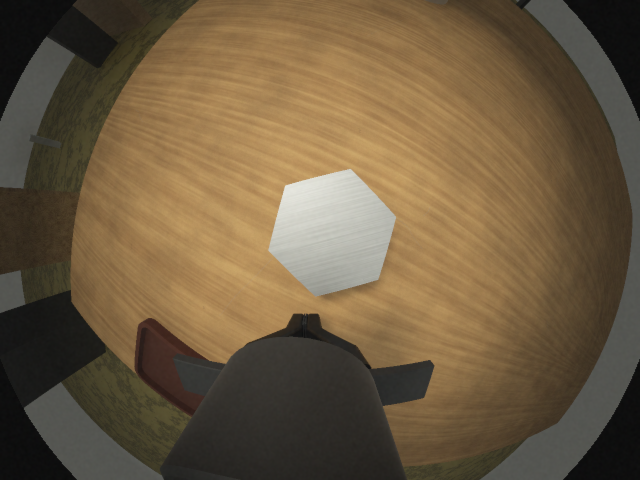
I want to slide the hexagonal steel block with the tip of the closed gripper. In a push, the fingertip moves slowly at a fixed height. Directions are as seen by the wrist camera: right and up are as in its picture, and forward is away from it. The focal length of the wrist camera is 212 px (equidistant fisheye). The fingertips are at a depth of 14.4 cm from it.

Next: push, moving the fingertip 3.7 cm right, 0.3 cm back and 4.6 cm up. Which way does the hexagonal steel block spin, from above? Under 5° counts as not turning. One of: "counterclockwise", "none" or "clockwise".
counterclockwise
